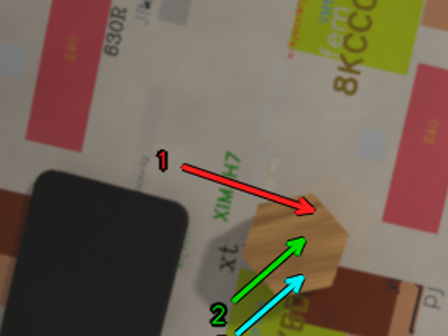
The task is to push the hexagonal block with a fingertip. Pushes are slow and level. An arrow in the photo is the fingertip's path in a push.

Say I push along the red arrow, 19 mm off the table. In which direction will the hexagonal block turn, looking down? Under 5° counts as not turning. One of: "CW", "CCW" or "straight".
CW
